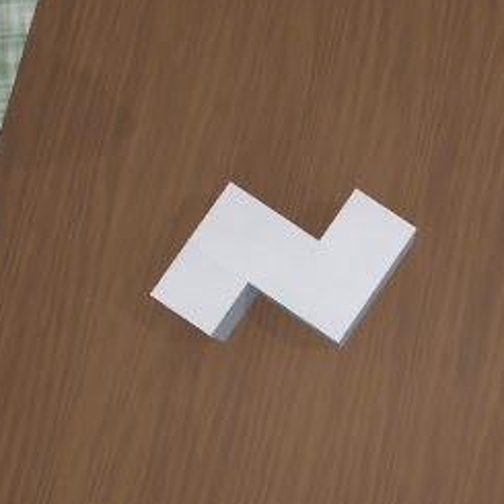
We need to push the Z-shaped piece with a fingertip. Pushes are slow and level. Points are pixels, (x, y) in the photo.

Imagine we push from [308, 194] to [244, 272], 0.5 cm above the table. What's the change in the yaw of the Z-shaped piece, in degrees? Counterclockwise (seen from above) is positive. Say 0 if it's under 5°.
25
